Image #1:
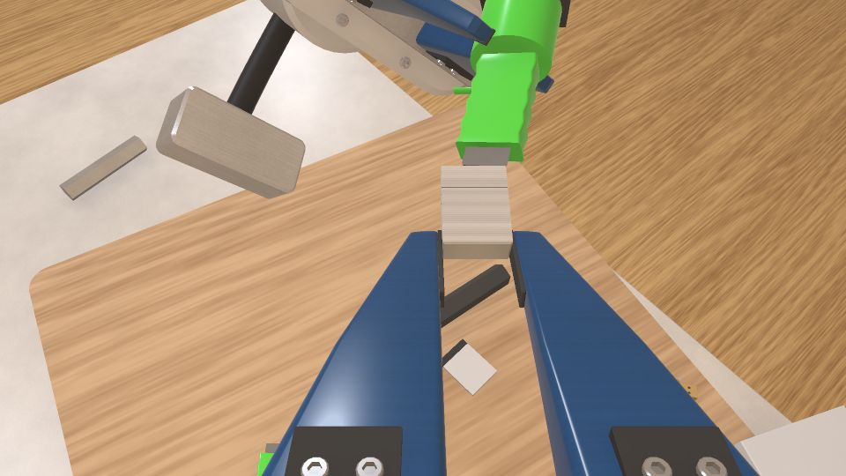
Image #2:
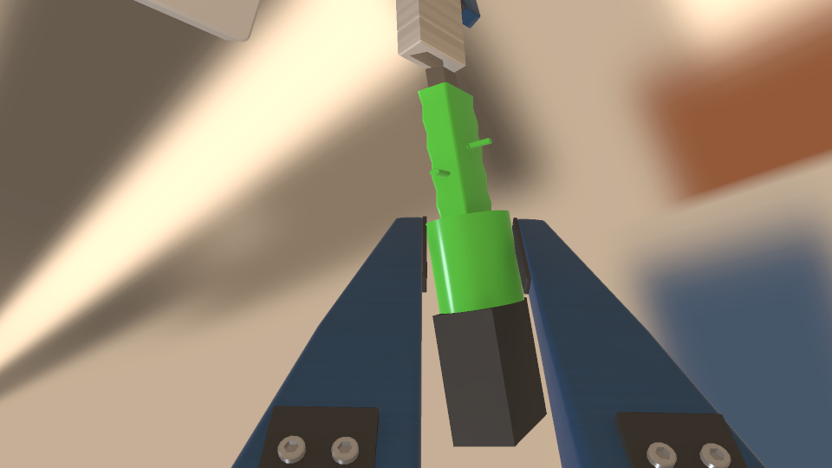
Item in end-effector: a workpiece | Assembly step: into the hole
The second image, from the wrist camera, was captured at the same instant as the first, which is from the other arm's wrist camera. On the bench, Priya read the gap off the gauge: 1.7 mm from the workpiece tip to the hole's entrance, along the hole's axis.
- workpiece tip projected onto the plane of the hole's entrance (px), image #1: x=485, y=174
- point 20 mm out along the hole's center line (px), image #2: x=437, y=130
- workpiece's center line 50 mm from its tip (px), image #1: x=516, y=37
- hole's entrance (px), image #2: x=432, y=61
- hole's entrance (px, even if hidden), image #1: x=472, y=174
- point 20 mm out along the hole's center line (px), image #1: x=469, y=118
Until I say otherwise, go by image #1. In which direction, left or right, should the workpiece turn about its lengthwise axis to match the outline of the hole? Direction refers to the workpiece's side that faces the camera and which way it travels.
right
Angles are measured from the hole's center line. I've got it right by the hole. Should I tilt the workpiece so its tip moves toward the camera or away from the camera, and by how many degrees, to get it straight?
Tip toward the camera, 3°
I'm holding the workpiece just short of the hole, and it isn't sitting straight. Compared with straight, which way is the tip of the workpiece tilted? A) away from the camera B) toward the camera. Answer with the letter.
A
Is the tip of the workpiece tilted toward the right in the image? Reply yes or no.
no
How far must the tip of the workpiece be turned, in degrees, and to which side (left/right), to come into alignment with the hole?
14 degrees, right
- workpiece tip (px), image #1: x=485, y=169
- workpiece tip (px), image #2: x=442, y=71
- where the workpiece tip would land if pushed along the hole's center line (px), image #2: x=442, y=66
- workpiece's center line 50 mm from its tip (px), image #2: x=474, y=259
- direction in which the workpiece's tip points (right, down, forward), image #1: [-0.24, 0.87, -0.44]
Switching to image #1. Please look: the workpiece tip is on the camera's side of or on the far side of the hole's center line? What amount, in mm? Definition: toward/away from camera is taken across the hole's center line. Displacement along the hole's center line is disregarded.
far side, 0.5 mm
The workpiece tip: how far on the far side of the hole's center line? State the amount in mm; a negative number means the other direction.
0.5
